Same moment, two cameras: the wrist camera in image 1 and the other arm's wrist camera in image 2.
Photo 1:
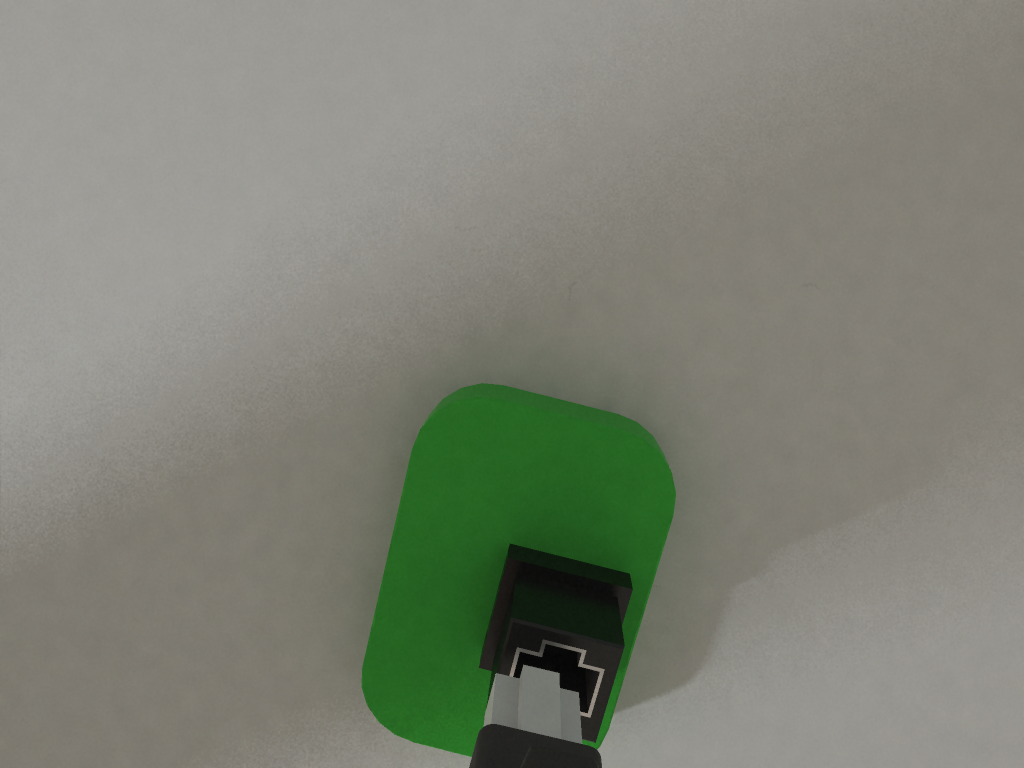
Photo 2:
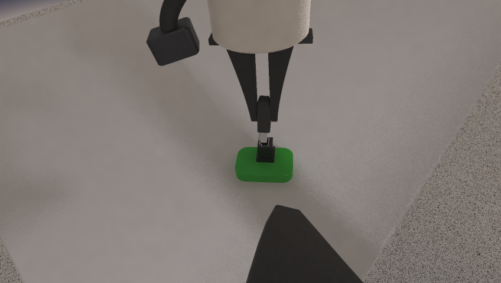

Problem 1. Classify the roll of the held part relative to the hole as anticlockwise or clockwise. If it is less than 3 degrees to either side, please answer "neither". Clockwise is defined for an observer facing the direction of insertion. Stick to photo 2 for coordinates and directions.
neither
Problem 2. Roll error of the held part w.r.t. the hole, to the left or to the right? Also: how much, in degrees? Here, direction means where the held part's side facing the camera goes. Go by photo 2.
0 degrees
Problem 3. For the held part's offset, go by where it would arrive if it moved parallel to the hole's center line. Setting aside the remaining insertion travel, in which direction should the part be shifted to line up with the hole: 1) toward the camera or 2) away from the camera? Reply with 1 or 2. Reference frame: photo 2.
2
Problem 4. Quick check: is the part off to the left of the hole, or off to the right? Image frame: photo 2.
It's off to the left.
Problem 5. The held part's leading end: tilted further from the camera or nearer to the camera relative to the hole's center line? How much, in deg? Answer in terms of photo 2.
1 degree nearer
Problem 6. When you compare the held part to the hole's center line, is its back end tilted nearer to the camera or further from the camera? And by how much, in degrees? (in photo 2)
1 degree further
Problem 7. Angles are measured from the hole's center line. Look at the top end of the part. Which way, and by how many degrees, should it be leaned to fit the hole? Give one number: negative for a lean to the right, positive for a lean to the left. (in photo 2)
+2°
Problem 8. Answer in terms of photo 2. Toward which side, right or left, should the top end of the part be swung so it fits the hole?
left
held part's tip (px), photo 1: (531, 702)
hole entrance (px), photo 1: (553, 682)
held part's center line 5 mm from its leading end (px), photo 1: (531, 725)
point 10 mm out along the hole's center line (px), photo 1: (553, 723)
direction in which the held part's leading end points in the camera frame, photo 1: [0.04, -0.25, 0.97]
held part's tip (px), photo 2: (264, 139)
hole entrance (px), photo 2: (265, 142)
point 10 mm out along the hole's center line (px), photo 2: (264, 135)
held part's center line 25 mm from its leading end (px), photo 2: (264, 121)
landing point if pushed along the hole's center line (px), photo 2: (264, 144)
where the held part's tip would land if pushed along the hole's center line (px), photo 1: (533, 672)
